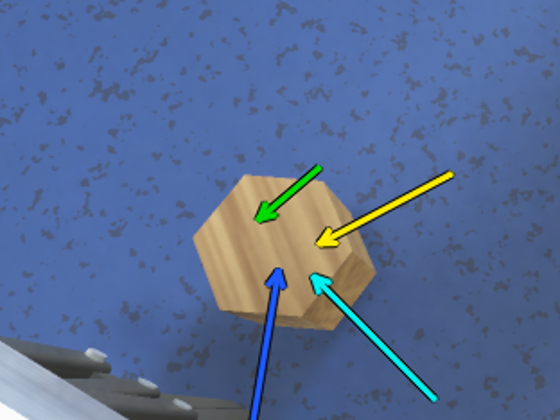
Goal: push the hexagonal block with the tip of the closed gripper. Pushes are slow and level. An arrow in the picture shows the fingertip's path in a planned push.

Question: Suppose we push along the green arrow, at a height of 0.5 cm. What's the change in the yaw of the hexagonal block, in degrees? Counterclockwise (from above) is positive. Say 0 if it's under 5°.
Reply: 31
